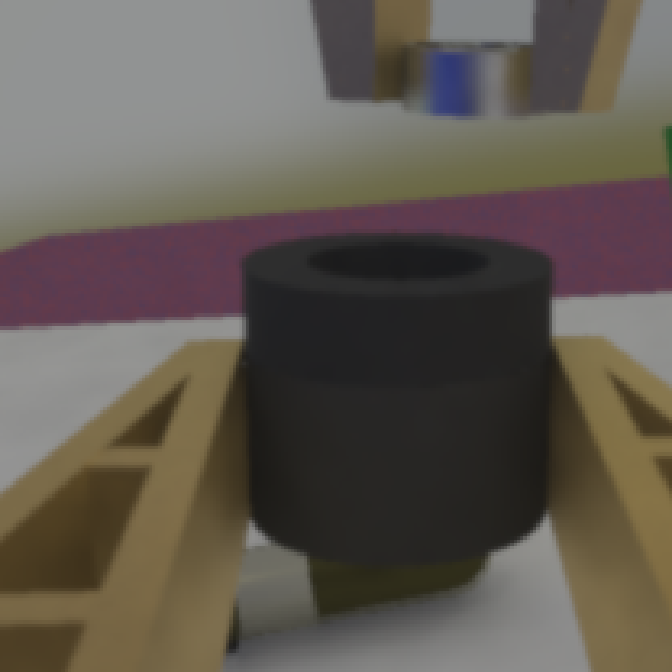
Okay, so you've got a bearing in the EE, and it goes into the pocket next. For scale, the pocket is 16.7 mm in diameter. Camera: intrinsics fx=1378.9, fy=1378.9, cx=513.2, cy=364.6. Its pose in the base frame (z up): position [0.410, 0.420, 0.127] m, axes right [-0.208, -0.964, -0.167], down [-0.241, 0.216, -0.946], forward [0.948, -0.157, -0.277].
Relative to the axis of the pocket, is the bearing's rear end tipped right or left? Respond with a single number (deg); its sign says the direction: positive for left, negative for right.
0
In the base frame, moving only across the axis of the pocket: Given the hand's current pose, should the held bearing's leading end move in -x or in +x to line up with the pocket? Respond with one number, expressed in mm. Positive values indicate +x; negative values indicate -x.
-23.7
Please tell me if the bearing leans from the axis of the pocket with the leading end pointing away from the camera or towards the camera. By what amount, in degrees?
0 degrees
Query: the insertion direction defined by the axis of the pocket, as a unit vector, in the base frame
[0.03, 0.18, -0.98]
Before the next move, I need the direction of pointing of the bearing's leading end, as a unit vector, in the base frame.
[0.03, 0.18, -0.98]
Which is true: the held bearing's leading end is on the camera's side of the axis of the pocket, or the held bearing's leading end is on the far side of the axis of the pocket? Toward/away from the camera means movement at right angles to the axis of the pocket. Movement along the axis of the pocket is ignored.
Far side
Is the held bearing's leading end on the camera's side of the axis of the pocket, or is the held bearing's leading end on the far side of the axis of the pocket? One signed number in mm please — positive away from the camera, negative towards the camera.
+25.3
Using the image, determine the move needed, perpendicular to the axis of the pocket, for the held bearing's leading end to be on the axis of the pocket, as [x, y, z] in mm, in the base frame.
[-23.7, 11.7, 1.4]
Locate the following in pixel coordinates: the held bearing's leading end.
(479, 109)
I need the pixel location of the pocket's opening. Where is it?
(398, 260)
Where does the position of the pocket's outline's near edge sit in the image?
(395, 280)
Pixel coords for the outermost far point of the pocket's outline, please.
(401, 242)
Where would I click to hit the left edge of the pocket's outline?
(306, 259)
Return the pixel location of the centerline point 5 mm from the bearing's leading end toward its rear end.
(479, 62)
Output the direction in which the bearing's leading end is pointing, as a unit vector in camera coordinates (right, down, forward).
[-0.02, 0.96, 0.28]
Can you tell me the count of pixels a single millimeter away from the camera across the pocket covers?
2.3
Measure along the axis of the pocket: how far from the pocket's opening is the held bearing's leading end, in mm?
11.2 mm
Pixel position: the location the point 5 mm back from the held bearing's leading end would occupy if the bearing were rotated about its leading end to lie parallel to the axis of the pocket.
(479, 62)
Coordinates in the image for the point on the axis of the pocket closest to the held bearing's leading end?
(398, 136)
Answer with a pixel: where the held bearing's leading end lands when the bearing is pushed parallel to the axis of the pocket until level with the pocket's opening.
(477, 213)
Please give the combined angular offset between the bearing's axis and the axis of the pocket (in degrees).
0
